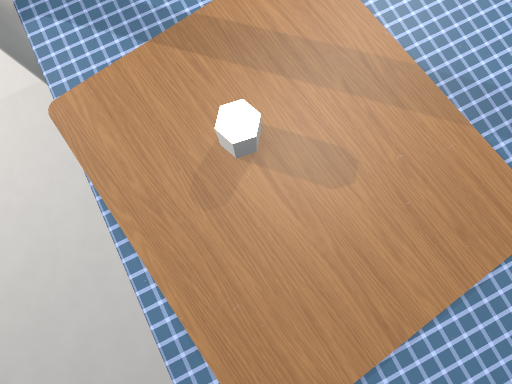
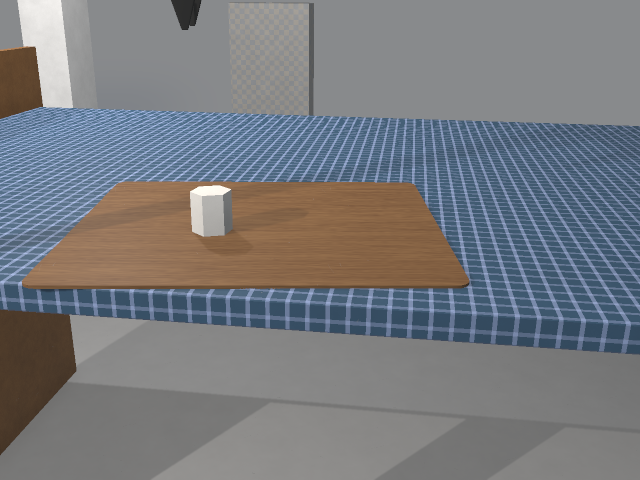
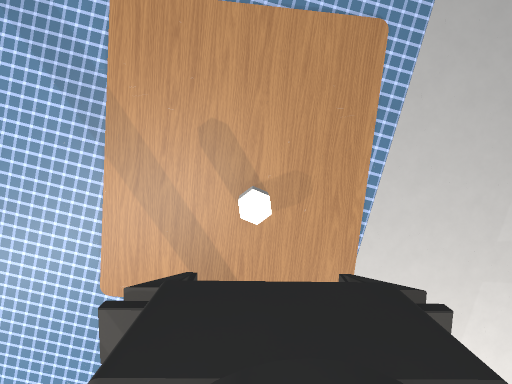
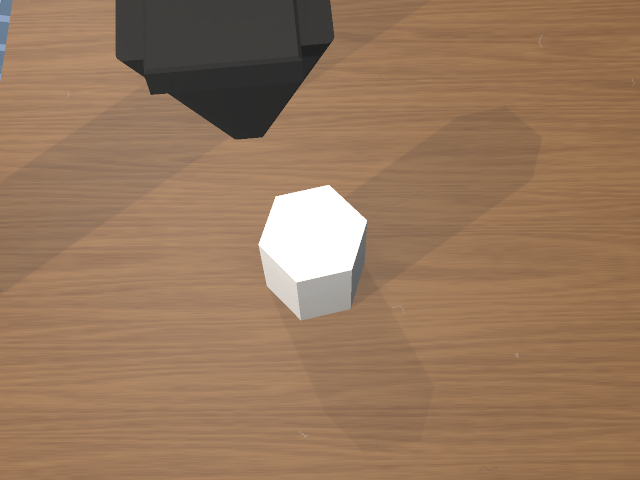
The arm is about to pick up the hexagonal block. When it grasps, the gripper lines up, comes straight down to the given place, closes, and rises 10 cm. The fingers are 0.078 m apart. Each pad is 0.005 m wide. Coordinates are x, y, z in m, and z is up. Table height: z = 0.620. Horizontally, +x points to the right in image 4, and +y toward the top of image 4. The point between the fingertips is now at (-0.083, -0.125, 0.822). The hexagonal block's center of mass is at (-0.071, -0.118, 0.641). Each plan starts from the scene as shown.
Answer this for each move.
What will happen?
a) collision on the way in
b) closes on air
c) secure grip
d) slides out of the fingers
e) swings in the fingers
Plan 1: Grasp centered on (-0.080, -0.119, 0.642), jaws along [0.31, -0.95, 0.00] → c
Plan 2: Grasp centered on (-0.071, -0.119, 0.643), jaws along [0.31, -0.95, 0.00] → c
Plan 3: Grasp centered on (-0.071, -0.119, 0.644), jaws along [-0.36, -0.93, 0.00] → c
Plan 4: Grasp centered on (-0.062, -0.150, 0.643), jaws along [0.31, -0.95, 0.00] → a
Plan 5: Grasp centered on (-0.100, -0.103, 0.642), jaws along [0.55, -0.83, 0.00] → a
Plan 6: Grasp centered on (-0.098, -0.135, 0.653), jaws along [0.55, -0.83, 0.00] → b
